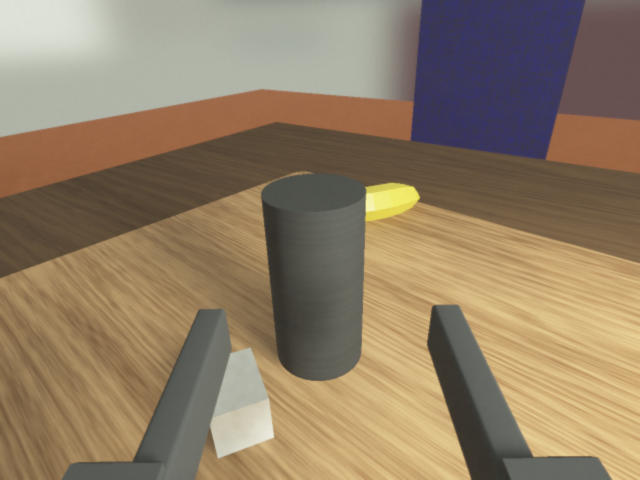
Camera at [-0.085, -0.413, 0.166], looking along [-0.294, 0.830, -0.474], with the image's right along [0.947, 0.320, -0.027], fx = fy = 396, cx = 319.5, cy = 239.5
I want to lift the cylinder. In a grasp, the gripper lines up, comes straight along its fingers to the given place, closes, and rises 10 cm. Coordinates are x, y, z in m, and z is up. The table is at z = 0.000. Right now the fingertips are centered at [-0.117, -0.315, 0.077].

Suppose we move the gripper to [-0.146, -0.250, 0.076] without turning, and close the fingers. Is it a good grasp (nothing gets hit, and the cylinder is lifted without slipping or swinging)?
Yes

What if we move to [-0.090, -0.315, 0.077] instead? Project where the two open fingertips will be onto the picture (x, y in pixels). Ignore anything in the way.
[303, 346] and [516, 342]

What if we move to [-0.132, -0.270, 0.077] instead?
[251, 257] and [403, 254]
